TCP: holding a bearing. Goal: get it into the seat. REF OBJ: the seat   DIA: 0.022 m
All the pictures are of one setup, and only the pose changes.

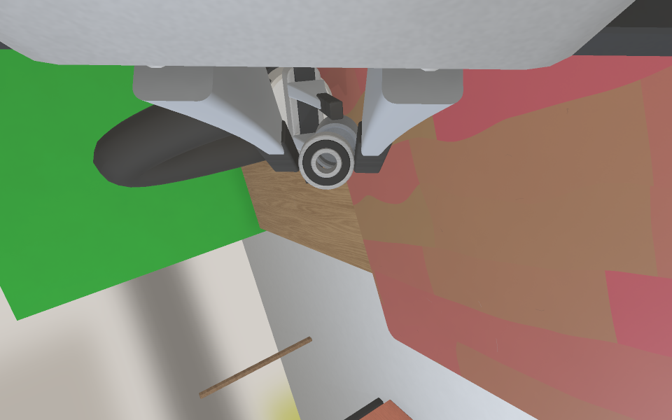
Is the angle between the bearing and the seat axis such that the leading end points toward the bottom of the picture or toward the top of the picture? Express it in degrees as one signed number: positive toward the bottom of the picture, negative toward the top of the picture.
2
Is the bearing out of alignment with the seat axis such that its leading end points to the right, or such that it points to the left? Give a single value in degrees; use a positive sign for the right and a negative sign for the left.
-3

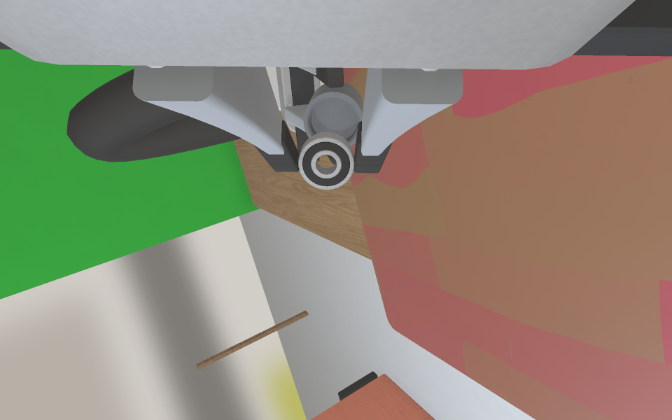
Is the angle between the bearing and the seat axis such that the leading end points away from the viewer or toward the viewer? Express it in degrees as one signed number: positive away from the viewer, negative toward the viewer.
1
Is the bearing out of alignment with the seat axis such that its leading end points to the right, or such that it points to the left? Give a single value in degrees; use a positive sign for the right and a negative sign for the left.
-2

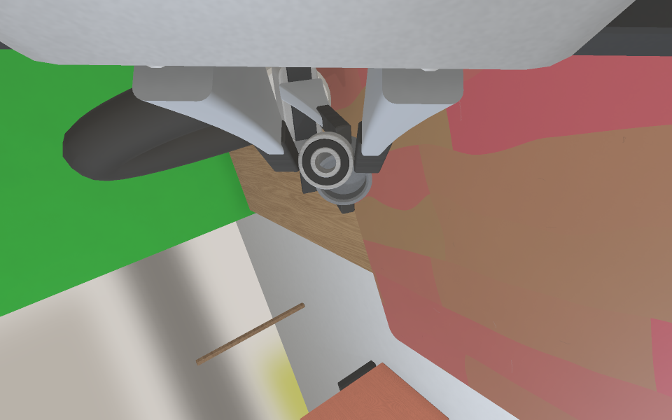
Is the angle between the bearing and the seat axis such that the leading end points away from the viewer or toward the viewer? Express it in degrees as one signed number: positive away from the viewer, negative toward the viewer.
10
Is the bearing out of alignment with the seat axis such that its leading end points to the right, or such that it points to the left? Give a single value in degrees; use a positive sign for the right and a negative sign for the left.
5

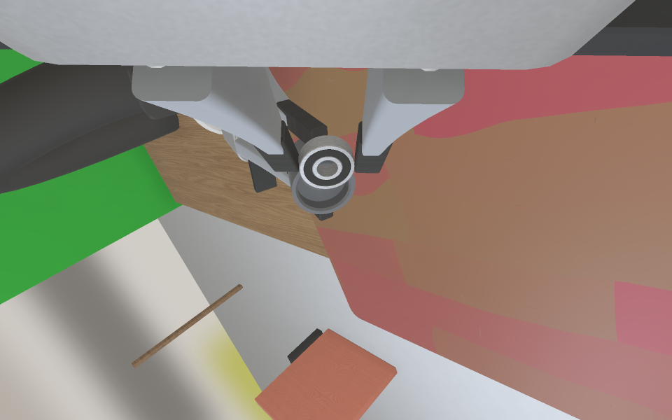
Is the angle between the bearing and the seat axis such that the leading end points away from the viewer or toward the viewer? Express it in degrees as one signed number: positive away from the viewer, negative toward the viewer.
-8
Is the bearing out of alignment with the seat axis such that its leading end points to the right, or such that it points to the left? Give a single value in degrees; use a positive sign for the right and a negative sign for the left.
8

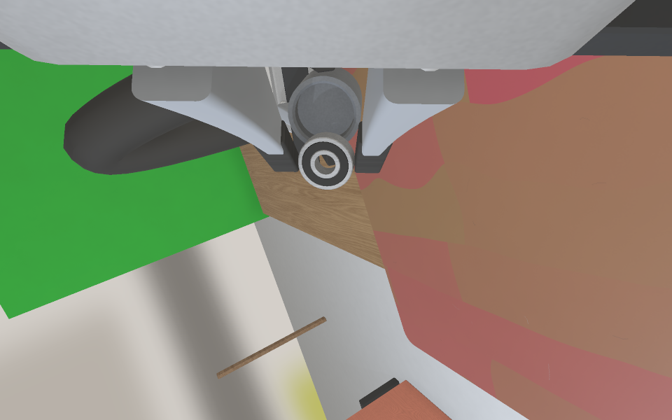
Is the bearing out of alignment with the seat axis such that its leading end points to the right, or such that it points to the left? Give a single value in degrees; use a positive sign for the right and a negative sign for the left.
5

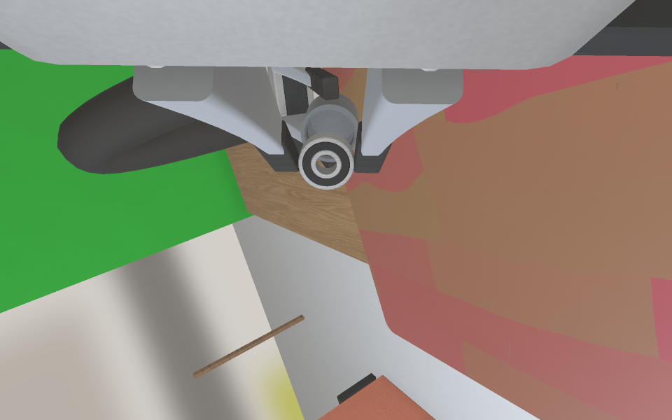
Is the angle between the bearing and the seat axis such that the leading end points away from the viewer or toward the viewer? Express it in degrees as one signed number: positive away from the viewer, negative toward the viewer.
0
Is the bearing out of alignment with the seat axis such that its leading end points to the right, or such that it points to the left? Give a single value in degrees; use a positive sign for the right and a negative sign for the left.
0

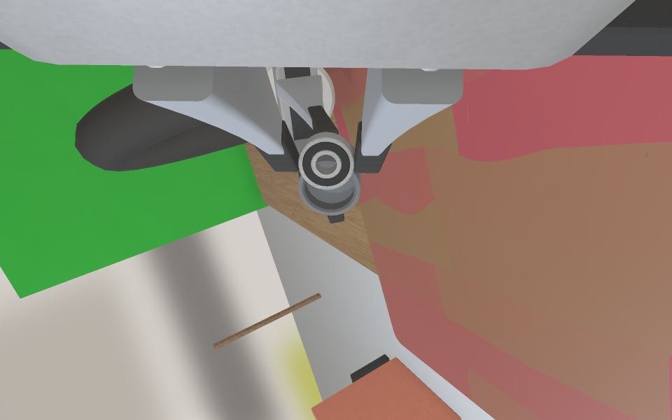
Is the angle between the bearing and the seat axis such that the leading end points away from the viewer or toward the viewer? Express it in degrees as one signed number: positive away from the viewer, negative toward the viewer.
4
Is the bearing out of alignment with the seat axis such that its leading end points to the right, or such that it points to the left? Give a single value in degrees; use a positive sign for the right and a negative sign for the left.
-3

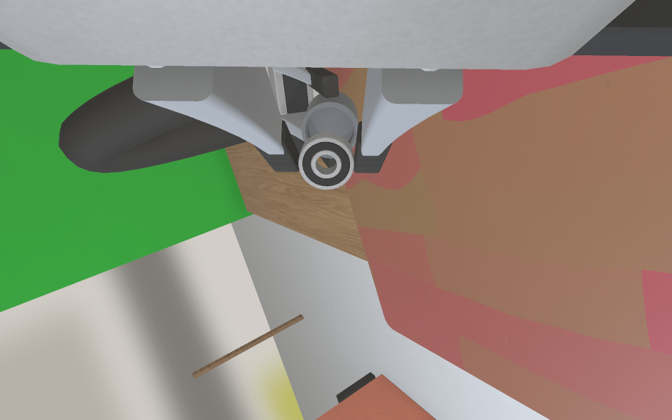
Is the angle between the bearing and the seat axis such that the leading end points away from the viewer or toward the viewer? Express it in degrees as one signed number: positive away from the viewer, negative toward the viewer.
0
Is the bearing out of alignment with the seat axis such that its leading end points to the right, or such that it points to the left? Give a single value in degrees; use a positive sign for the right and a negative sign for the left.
0
